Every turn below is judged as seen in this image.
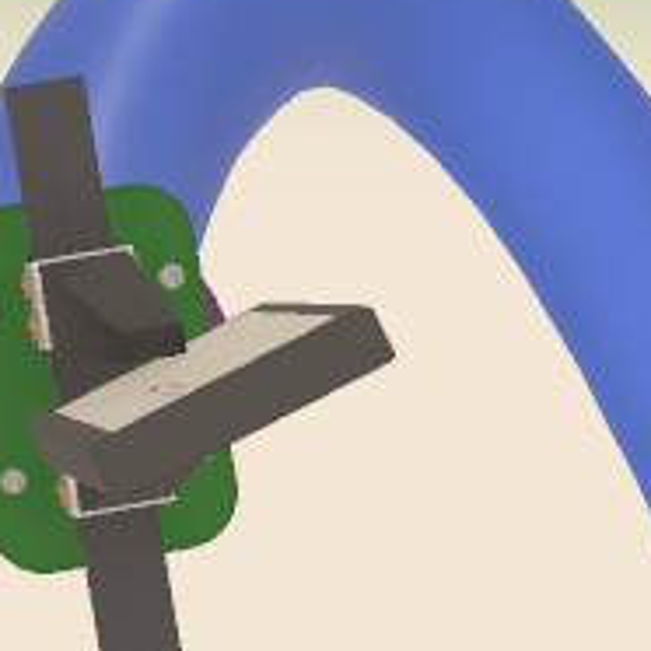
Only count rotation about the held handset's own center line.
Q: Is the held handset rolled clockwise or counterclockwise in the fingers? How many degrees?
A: counterclockwise, 17.2 degrees
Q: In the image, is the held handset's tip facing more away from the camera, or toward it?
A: toward
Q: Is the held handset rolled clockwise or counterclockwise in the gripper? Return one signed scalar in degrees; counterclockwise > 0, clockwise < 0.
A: 17.2
